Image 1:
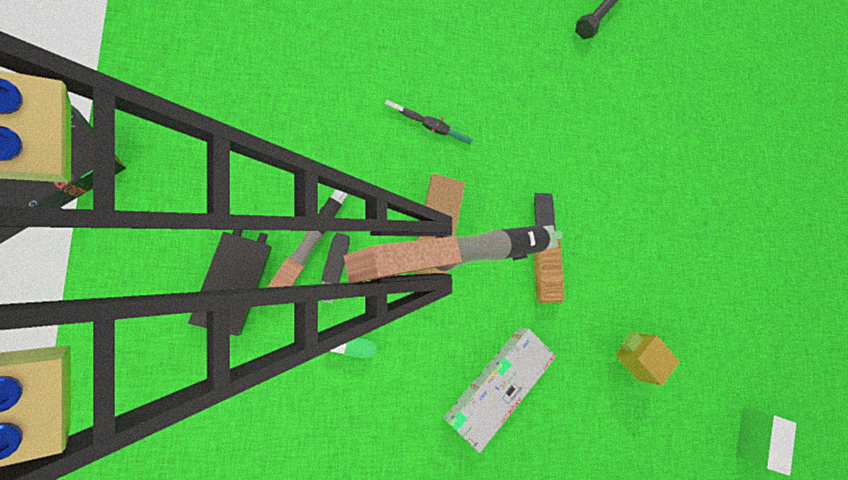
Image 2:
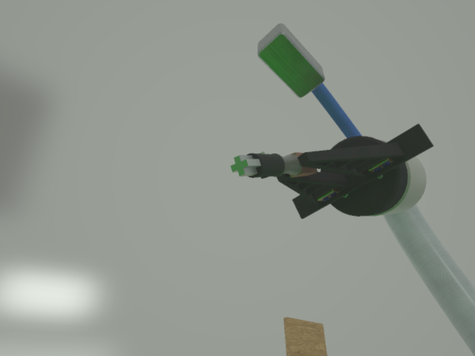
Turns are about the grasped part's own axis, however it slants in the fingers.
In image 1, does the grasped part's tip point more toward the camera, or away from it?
Away
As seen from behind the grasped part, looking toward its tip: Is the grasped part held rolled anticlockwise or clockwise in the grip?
Anticlockwise
